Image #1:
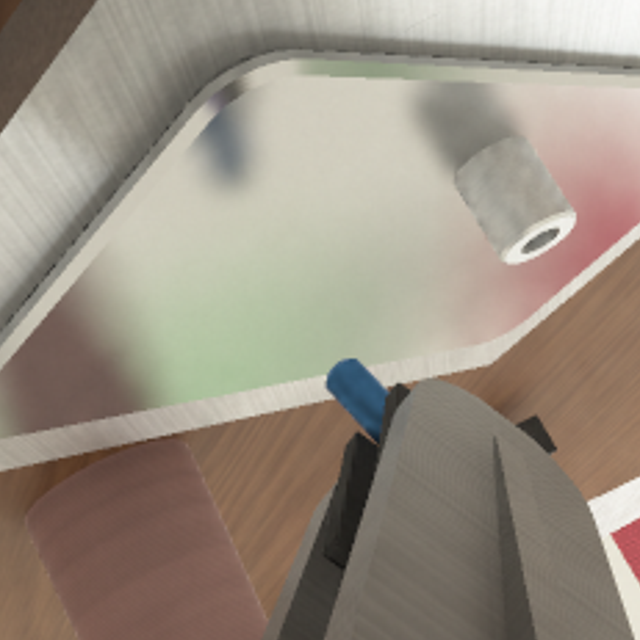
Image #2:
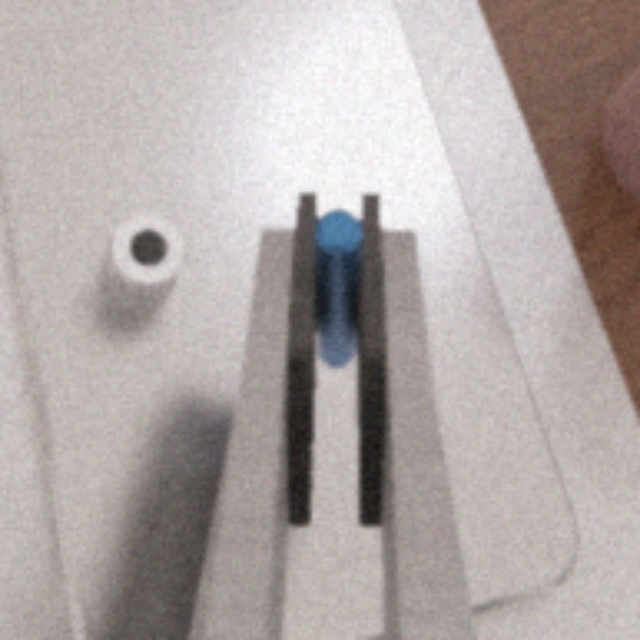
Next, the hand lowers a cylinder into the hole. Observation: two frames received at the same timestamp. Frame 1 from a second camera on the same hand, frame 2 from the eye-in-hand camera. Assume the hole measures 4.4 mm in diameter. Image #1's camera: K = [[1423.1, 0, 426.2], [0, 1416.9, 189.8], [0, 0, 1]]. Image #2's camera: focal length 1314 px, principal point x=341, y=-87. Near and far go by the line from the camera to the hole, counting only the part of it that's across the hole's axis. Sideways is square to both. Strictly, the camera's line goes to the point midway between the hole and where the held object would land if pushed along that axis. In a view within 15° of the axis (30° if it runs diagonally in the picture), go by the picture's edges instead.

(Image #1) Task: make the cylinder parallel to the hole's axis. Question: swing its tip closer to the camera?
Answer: Yes
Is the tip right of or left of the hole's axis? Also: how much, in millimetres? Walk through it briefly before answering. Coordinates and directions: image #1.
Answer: Tip at x=338, y=370, hole at x=540, y=240
Gap along the axis ≈ 1.7 mm
Pushed straight in, it lands at x=330, y=355
Its miss has a component of 239.2 px left
Scale that way ≈ 10.37 px/mm
Offset = 239.2 / 10.37 = 23.1 mm
So: Left, 23.1 mm
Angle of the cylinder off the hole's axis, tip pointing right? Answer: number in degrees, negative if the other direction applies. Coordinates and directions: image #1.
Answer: -14
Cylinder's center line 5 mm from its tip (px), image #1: x=371, y=405
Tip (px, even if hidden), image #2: x=336, y=351
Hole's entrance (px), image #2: x=148, y=247
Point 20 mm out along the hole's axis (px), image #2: x=180, y=171
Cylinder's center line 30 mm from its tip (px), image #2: x=338, y=251
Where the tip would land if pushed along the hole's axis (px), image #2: x=332, y=356
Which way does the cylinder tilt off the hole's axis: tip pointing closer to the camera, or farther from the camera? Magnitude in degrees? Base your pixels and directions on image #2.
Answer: Farther, 9 deg
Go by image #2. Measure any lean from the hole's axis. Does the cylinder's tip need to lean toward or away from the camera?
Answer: It needs to lean toward the camera.
